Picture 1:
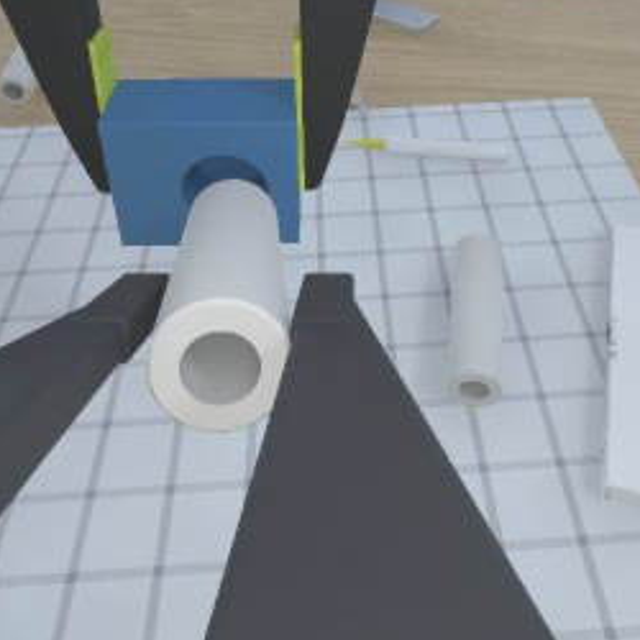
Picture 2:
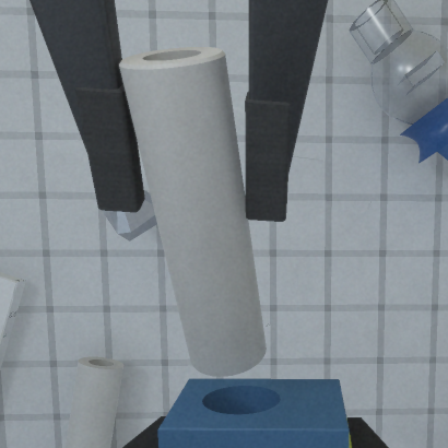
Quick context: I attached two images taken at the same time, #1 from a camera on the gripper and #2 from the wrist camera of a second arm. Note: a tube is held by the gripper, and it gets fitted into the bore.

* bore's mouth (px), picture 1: (225, 191)
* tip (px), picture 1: (233, 222)
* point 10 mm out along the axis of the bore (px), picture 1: (221, 215)
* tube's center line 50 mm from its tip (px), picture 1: (226, 303)
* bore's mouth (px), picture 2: (241, 399)
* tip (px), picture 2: (228, 351)
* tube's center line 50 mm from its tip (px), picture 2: (194, 173)
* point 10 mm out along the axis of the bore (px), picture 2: (241, 364)
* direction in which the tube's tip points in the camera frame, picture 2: [0.07, 0.83, 0.56]
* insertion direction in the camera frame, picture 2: [-0.01, 0.97, 0.22]
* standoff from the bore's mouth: 14.0 mm
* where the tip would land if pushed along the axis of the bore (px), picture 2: (229, 400)
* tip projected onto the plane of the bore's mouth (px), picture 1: (237, 188)

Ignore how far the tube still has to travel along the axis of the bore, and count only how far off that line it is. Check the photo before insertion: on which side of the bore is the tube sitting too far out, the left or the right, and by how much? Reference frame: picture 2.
The left, 3.4 mm

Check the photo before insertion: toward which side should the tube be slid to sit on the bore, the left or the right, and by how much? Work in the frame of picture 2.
The right, 3.4 mm

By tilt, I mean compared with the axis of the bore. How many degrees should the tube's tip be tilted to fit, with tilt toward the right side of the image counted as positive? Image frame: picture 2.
-7°

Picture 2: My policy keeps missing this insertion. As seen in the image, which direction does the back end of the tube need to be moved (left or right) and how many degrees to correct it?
Right, 7 degrees

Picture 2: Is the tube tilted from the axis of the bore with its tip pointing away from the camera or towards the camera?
away

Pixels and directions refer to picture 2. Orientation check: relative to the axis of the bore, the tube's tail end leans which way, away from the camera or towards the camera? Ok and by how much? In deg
towards, 21 degrees
